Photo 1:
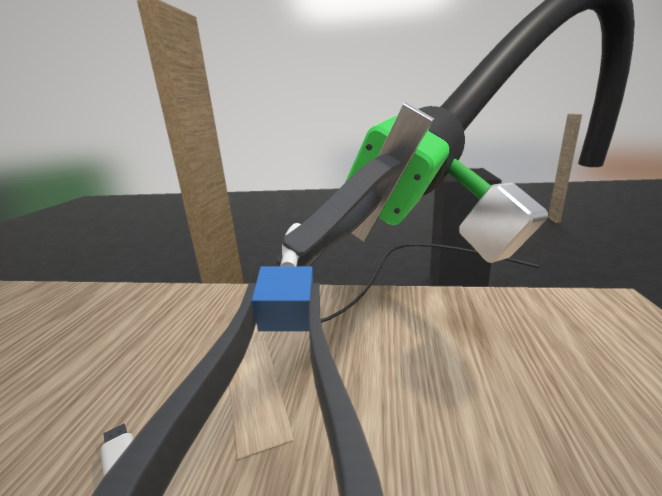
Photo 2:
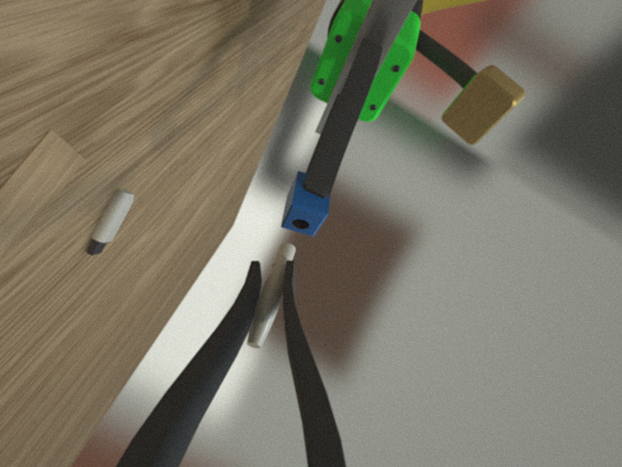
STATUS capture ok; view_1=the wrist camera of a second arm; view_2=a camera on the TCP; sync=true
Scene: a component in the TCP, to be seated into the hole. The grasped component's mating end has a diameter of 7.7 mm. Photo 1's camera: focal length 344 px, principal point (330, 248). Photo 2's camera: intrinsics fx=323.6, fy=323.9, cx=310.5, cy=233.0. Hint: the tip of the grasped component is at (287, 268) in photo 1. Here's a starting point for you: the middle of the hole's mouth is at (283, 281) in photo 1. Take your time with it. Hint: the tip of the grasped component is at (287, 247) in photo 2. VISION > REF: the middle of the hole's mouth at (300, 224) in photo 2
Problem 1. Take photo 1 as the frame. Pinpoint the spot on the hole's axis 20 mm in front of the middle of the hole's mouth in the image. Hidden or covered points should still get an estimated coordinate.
(287, 254)
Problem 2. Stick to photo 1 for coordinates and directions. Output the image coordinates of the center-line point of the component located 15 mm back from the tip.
(291, 253)
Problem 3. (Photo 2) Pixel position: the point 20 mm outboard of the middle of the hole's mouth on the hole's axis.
(294, 259)
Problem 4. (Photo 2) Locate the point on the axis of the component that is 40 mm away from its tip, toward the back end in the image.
(259, 328)
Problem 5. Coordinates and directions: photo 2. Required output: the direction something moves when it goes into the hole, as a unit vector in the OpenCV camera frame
[0.12, -0.84, 0.53]
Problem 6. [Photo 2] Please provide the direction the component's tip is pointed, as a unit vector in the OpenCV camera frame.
[0.24, -0.79, 0.56]
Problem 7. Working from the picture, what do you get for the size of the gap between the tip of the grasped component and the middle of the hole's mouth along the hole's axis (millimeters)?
14.6 mm
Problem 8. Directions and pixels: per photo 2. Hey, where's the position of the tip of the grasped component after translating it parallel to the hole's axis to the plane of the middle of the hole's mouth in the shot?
(292, 221)
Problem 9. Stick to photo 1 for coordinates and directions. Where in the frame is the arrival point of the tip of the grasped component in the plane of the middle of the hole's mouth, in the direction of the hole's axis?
(284, 288)
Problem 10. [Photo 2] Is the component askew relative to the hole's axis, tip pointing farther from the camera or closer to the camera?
Farther
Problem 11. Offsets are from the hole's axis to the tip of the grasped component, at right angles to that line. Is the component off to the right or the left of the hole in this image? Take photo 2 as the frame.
The left
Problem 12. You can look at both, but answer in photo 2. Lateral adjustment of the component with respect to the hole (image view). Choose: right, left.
Right
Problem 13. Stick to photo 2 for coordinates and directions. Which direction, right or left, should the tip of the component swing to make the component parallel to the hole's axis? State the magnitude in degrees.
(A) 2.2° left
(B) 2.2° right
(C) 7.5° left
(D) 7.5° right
C
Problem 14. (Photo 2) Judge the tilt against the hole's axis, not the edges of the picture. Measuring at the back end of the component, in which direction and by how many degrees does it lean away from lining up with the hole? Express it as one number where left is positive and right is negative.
+7.5°
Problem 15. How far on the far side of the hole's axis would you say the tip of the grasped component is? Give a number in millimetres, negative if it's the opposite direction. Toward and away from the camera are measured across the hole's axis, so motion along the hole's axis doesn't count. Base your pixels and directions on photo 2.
-1.2
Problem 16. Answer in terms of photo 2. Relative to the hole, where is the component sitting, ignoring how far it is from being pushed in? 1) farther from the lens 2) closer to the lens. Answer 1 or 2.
2
